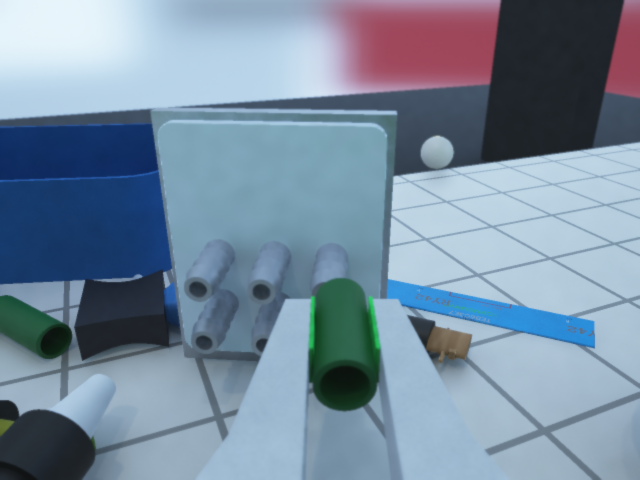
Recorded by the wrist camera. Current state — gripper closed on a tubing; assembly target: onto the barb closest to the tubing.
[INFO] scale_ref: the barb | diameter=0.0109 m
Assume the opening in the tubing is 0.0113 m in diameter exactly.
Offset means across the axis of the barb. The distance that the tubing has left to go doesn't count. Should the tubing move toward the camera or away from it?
away

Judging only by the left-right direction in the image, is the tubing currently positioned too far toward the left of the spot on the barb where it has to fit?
No

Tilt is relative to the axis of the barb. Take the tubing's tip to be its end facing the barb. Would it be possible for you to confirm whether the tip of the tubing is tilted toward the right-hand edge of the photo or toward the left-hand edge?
It is tilted toward the left-hand edge.

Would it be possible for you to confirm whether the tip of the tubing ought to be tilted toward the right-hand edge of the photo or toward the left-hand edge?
It ought to be tilted toward the right-hand edge.
